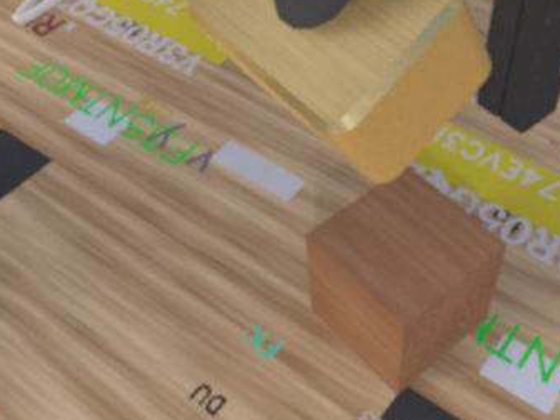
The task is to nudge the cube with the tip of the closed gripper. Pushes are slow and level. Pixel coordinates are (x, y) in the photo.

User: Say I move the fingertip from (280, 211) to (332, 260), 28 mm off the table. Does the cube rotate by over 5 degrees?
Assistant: Yes.
